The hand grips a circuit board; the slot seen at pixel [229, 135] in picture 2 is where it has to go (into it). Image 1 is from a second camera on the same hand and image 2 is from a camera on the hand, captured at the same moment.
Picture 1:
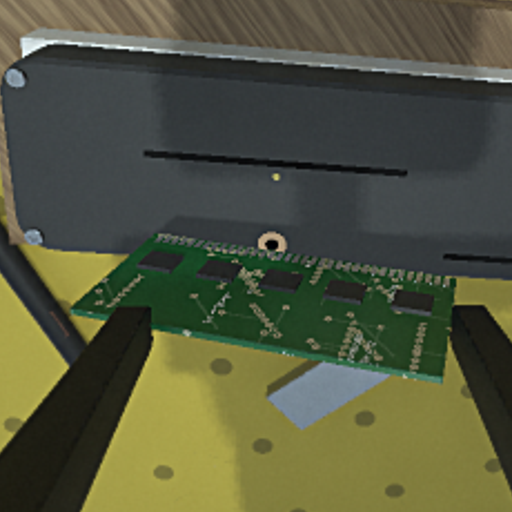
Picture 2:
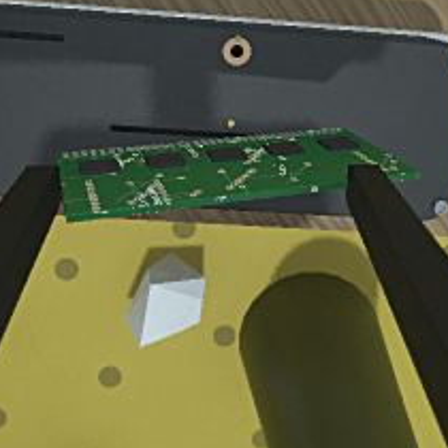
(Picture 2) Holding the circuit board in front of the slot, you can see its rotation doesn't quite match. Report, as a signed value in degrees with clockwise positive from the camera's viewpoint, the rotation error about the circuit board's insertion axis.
-4.1 degrees
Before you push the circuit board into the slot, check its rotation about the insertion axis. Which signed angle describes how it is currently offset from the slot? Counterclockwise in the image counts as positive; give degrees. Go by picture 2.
+4.1°
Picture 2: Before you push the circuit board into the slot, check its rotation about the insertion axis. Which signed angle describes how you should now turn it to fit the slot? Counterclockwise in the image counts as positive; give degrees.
-4.1°
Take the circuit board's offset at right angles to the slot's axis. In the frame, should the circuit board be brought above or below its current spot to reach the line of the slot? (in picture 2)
Below
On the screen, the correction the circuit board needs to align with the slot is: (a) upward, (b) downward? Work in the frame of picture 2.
(b) downward
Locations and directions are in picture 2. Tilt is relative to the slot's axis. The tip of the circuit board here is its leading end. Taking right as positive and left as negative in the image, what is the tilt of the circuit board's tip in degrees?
-15.9°
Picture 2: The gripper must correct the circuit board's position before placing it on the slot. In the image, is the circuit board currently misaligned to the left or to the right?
To the left
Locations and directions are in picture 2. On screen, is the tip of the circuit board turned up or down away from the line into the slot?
up
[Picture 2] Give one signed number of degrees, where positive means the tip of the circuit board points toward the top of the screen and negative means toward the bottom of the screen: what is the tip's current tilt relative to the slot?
2.4
